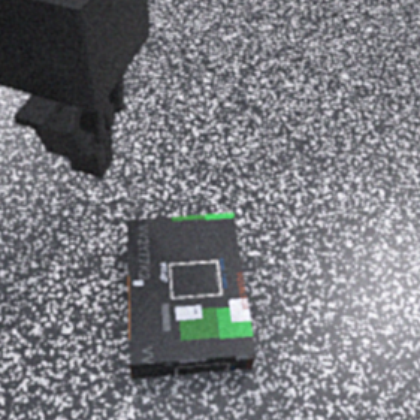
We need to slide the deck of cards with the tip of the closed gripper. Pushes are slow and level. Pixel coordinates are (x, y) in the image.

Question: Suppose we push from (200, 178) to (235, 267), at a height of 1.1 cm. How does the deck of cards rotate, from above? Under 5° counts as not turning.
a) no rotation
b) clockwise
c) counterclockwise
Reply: b
